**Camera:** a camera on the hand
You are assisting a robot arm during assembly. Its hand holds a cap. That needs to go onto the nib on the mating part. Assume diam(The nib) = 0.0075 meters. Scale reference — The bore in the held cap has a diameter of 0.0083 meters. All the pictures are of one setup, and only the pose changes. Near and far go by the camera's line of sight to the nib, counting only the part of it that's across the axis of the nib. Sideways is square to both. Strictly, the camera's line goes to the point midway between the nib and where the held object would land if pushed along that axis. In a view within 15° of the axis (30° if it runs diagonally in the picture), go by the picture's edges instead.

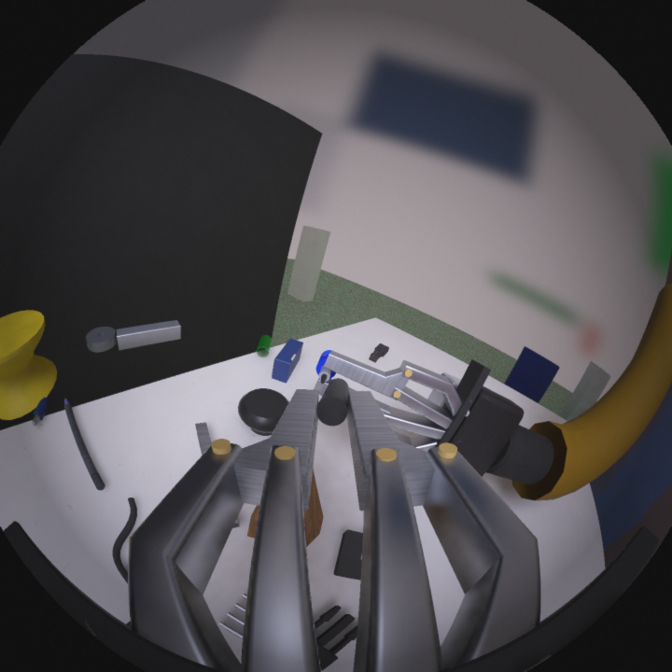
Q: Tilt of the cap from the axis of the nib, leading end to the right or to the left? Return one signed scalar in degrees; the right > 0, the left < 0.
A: 2.7
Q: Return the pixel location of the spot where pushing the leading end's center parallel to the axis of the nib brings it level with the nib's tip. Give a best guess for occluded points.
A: [338, 382]
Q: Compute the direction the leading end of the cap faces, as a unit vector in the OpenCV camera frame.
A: [0.06, 0.02, 1.00]

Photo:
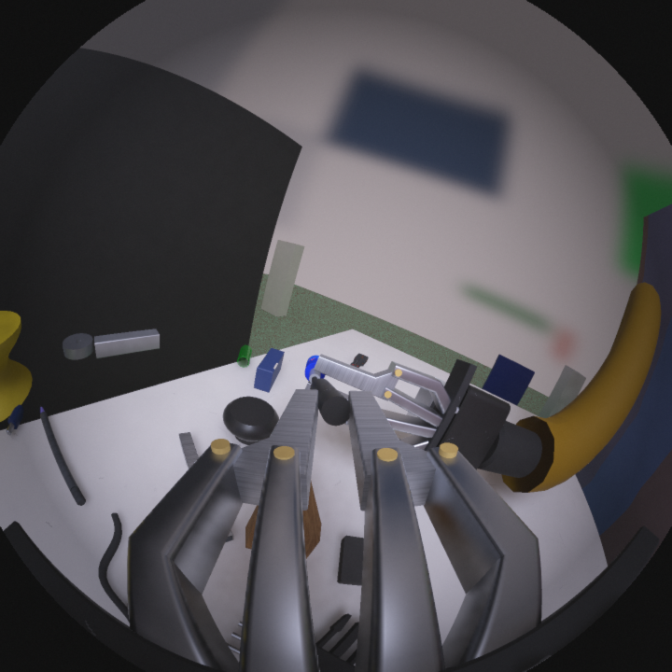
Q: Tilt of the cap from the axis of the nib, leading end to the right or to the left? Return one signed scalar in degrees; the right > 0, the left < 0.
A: -7.5
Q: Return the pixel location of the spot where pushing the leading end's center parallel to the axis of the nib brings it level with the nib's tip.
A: [320, 384]
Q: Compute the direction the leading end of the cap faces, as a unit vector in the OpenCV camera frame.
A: [-0.20, 0.02, 0.98]

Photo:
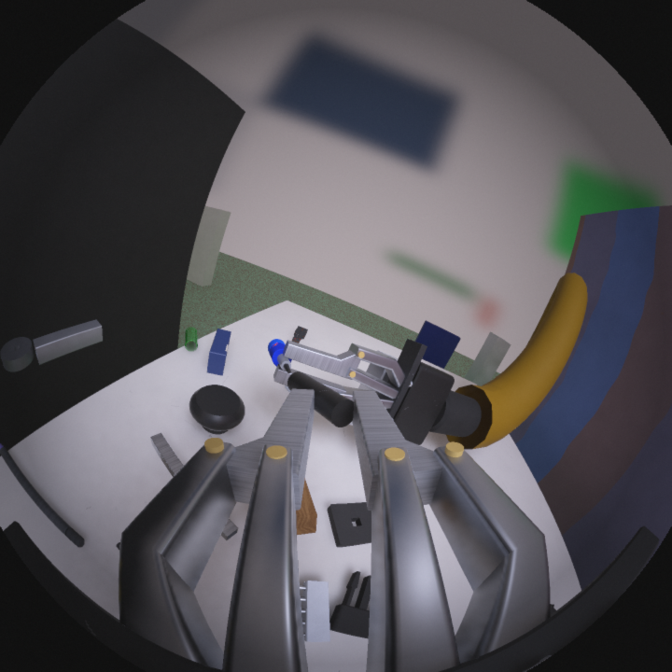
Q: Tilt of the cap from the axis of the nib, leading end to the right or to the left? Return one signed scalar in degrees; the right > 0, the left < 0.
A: -12.3
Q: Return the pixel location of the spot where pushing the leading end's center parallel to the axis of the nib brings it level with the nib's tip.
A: [289, 367]
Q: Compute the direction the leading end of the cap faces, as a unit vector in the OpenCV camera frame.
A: [-0.54, -0.12, 0.83]

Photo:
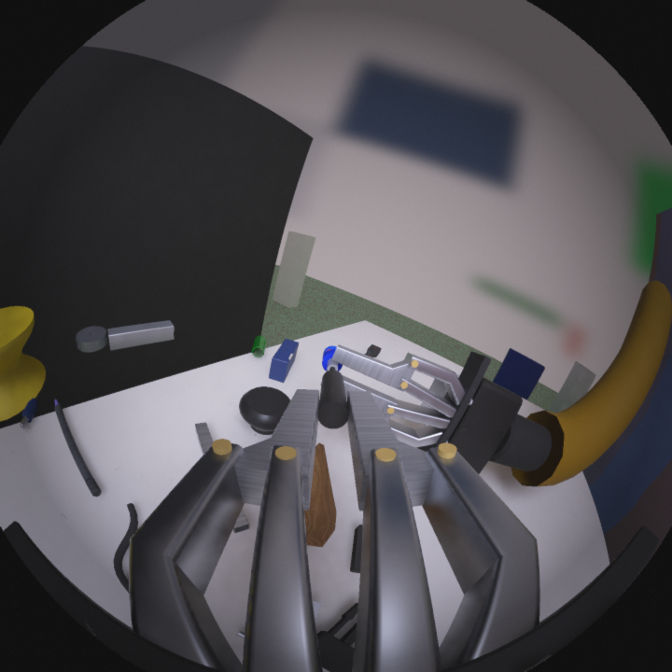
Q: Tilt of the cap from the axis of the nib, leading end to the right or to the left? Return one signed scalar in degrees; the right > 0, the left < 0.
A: 0.0
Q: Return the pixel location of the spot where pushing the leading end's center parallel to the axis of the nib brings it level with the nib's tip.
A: [332, 374]
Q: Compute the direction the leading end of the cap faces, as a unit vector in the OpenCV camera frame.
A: [-0.02, -0.13, 0.99]

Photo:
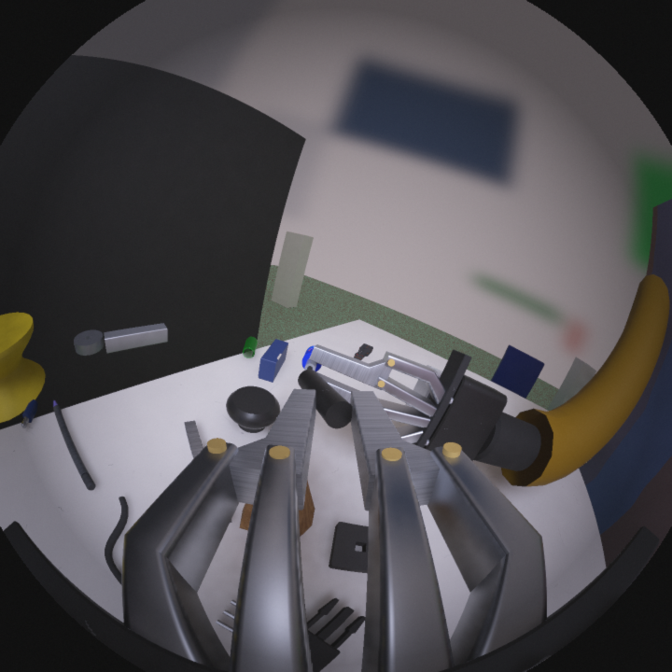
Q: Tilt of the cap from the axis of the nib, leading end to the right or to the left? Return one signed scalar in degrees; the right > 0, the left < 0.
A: -20.5
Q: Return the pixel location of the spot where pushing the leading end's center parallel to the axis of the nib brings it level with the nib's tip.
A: [310, 370]
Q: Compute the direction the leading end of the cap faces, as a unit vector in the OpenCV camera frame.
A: [-0.38, -0.15, 0.91]

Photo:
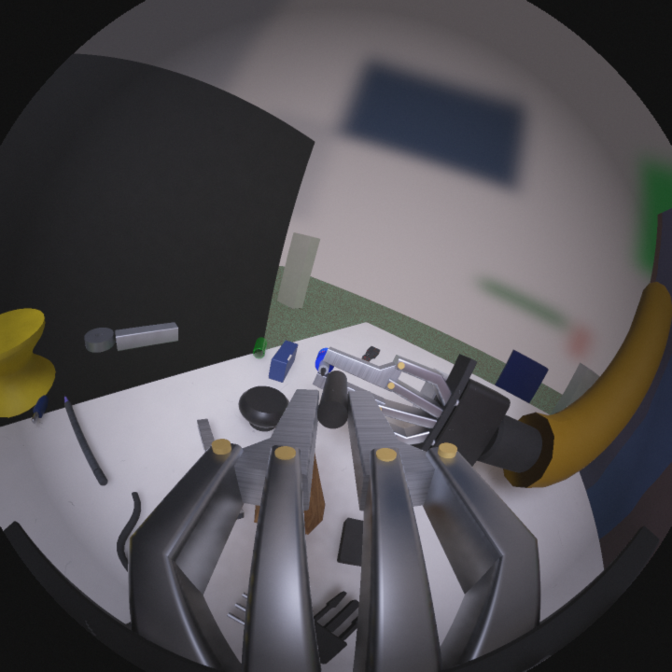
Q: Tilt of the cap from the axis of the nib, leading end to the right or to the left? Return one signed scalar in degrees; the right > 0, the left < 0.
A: 2.0
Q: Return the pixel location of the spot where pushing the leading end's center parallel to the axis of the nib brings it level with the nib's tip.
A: [336, 370]
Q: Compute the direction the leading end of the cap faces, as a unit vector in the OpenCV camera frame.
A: [0.04, -0.12, 0.99]

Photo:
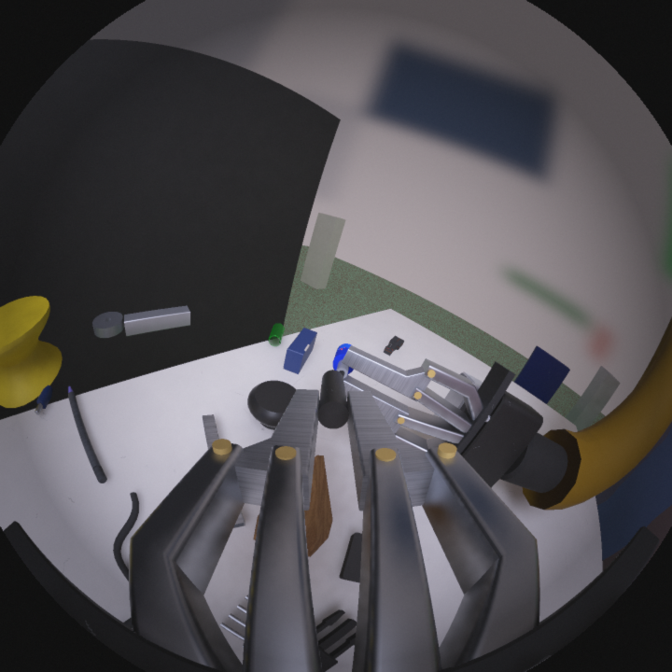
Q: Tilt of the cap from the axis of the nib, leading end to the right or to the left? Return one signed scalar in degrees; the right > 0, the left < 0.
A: -5.7
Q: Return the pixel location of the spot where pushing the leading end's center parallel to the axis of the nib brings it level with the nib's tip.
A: [332, 379]
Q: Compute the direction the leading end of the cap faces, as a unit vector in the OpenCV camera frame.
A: [-0.02, -0.13, 0.99]

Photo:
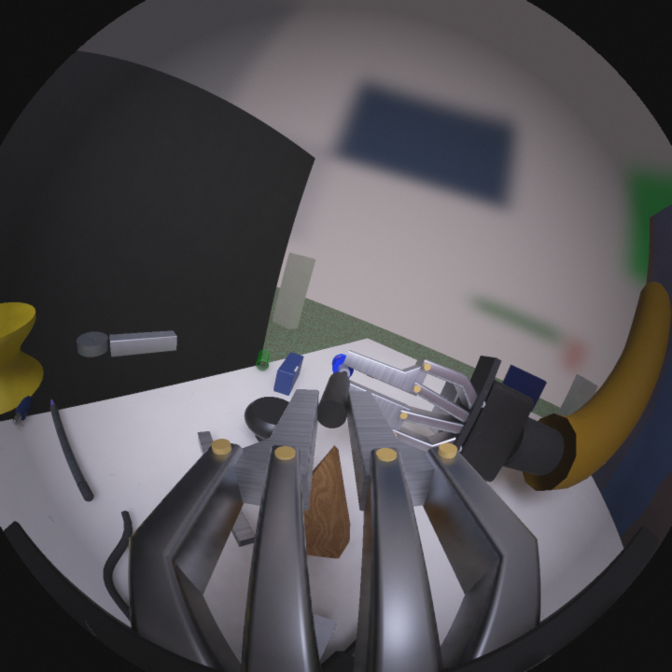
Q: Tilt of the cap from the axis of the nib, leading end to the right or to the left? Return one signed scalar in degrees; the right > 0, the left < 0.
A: 5.8
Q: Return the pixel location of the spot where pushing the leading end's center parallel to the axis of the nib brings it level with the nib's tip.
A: [338, 379]
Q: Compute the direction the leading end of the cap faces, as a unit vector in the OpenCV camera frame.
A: [0.08, -0.10, 0.99]
